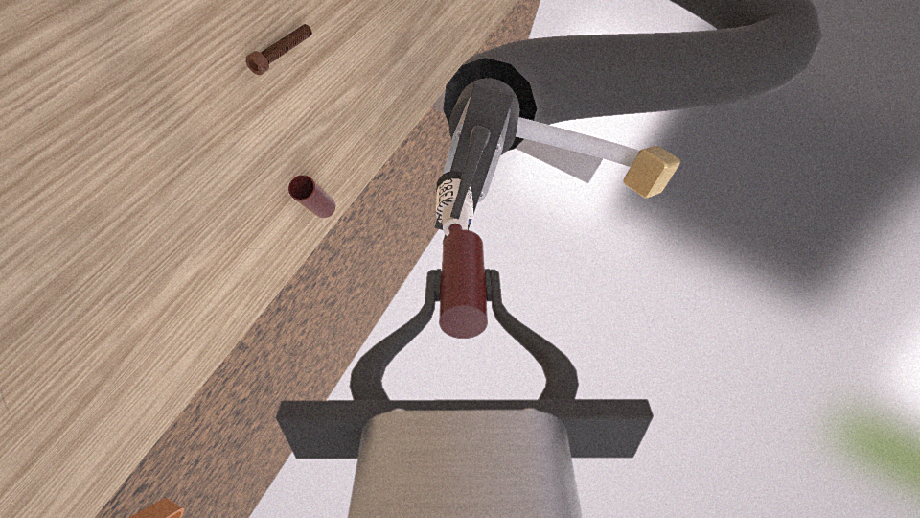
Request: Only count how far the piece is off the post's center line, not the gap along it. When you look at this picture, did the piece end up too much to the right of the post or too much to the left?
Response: right

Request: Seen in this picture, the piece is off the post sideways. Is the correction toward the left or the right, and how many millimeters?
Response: Toward the left, 3 mm

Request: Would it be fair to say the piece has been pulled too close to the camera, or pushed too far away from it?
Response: pulled

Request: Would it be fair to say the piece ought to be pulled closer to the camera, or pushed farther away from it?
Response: pushed

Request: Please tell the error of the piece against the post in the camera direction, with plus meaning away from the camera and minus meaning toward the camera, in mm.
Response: -16 mm

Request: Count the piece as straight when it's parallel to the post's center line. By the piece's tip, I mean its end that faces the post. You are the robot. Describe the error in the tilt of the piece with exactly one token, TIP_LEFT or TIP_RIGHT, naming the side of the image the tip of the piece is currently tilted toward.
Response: TIP_RIGHT

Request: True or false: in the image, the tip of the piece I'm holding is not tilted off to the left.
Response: True

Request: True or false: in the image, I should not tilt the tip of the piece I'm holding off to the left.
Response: False
